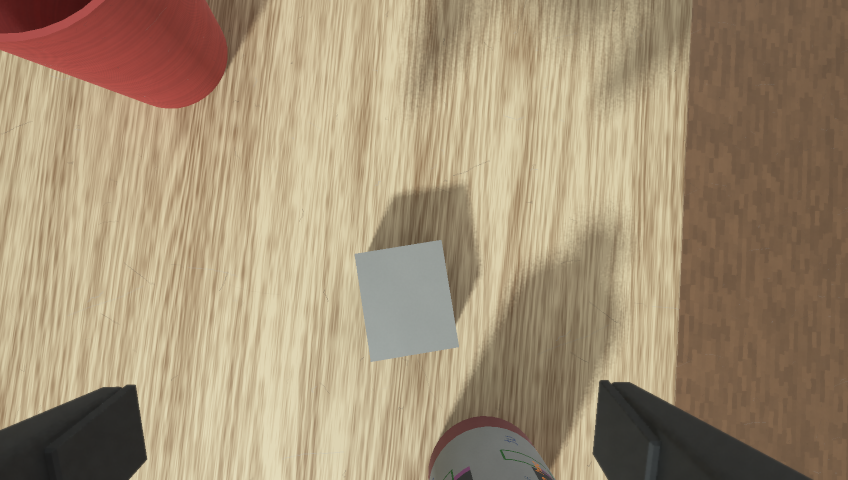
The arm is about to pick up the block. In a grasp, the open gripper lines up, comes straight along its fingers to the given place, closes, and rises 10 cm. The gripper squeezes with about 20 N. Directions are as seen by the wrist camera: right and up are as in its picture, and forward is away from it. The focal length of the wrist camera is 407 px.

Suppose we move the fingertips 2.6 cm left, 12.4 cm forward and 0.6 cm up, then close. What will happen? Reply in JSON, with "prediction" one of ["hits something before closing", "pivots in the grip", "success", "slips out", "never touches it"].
{"prediction": "hits something before closing"}

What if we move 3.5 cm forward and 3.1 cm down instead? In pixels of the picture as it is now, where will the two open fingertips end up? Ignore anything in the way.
(224, 475) and (545, 471)

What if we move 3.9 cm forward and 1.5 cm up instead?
(231, 316) and (542, 314)
